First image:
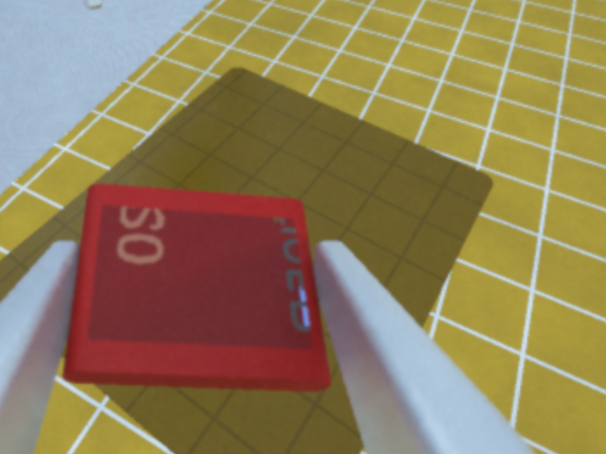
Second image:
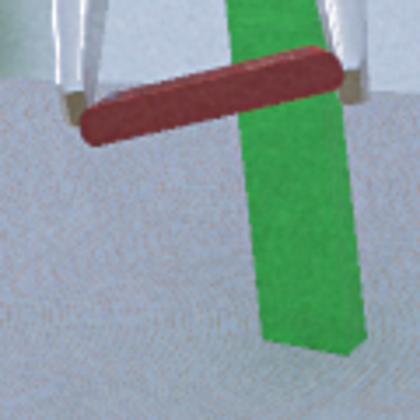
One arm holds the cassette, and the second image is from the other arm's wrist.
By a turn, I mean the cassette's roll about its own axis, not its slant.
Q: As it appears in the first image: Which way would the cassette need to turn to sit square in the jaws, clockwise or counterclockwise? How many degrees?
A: 8.7° counterclockwise
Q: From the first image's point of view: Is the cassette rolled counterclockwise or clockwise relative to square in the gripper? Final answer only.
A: Clockwise
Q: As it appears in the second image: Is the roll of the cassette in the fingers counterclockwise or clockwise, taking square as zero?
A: Counterclockwise
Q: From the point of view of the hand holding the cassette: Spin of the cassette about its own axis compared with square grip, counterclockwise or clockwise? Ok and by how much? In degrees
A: 8.7° clockwise
